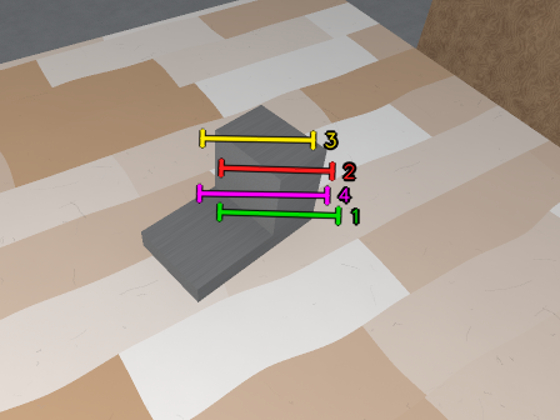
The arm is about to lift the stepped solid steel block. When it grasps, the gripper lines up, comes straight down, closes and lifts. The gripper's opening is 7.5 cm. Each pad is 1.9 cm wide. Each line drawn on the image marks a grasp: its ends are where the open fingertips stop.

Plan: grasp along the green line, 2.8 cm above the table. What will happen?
It slips out as the fingers close.
